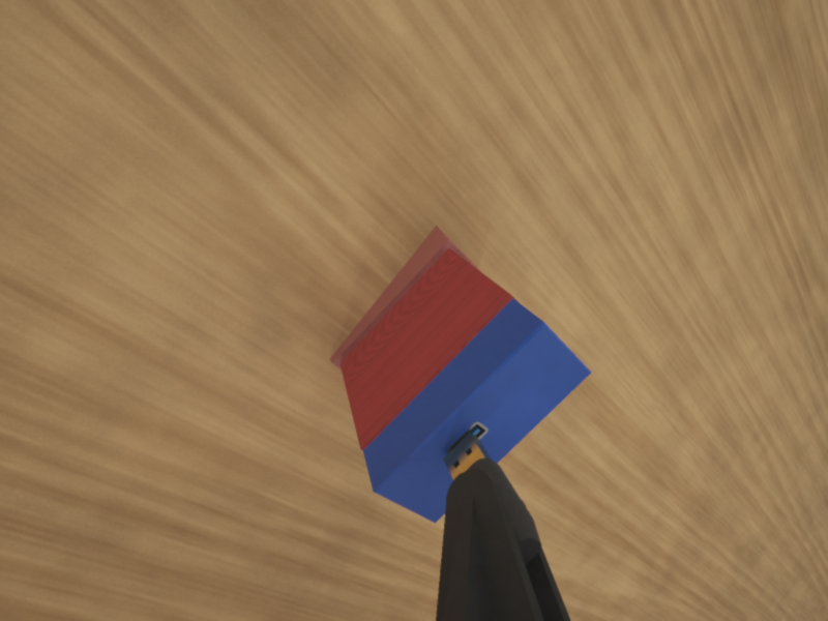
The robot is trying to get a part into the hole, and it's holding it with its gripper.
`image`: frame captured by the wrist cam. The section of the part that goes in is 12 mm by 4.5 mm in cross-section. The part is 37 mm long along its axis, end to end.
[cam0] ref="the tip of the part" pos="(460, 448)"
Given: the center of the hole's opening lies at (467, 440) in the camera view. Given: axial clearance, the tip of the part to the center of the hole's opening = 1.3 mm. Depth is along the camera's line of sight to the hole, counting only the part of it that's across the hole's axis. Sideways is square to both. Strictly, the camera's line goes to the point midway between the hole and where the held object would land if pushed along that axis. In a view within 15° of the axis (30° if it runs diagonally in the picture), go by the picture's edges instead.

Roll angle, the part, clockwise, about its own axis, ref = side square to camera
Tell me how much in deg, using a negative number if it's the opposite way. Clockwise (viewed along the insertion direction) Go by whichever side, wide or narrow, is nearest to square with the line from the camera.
-21

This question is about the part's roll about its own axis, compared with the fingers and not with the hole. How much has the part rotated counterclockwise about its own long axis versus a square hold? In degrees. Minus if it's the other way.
3

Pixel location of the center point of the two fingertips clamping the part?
(483, 483)

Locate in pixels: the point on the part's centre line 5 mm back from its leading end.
(466, 459)

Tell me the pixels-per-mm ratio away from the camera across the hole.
2.3

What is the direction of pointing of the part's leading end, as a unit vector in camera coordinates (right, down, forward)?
[-0.28, -0.40, 0.88]

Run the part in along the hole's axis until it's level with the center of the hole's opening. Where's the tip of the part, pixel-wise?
(458, 445)

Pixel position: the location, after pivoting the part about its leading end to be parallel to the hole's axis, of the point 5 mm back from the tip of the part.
(466, 459)
